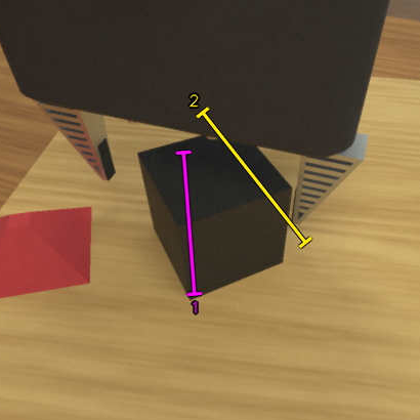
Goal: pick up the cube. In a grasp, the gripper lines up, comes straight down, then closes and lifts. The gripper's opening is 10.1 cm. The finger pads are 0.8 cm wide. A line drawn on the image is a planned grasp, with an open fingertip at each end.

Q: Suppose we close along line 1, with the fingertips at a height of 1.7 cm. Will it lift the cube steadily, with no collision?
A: Yes
